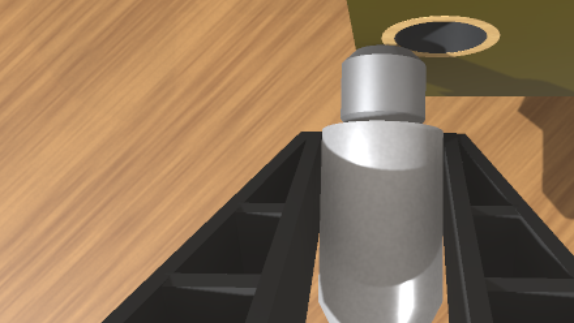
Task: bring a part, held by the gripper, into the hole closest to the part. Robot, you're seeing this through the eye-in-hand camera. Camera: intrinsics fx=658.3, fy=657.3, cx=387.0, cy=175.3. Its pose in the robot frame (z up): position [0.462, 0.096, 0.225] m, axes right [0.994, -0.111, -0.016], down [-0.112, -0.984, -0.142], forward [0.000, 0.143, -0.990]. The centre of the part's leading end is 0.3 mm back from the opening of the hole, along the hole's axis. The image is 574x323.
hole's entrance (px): [440, 38]
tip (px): [383, 53]
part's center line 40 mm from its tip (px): [380, 282]
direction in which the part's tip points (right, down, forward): [0.01, -0.99, 0.11]
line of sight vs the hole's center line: 70°

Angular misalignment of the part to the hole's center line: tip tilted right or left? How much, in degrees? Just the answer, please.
right, 1°

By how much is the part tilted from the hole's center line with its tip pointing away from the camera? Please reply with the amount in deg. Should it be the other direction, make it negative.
-2

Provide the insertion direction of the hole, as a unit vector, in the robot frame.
[0.11, 0.99, 0.00]

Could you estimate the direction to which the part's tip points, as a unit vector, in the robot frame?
[0.12, 0.99, 0.04]

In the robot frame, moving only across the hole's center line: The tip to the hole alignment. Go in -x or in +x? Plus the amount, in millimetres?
+x, 9.5 mm

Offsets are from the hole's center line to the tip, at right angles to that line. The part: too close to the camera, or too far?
Too far

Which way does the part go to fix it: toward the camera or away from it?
Toward the camera, 6.7 mm.

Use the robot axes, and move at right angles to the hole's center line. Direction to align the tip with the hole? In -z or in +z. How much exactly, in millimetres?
+z, 6.9 mm

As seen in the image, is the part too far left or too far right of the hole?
Too far left

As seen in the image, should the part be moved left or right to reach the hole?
Right
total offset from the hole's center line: 11.8 mm
